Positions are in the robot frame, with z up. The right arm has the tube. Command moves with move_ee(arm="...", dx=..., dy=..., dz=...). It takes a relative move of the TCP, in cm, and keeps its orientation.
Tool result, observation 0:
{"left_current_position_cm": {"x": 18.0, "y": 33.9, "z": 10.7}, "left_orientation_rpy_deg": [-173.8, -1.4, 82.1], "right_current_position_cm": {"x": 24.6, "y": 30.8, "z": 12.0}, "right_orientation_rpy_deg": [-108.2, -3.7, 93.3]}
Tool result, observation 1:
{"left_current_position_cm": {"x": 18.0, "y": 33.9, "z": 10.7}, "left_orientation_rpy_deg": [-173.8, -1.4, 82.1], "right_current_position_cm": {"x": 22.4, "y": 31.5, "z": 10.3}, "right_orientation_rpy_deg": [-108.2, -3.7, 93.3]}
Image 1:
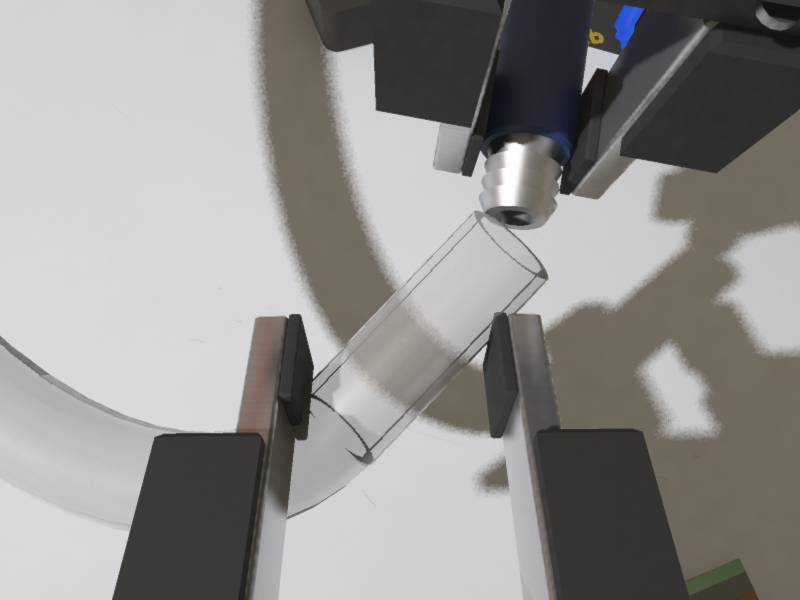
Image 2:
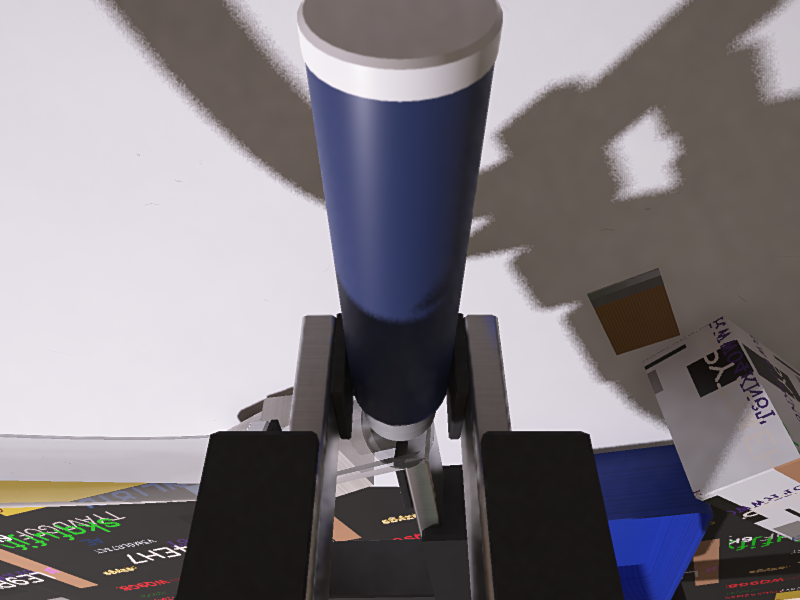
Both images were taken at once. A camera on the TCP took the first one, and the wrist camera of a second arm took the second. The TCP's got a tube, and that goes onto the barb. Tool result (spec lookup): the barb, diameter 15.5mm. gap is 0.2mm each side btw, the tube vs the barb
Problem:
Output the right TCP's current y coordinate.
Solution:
31.5 cm
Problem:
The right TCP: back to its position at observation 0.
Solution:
move_ee(arm="right", dx=2.2, dy=-0.7, dz=1.7)
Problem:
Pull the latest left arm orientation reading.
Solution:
[-173.8, -1.4, 82.1]
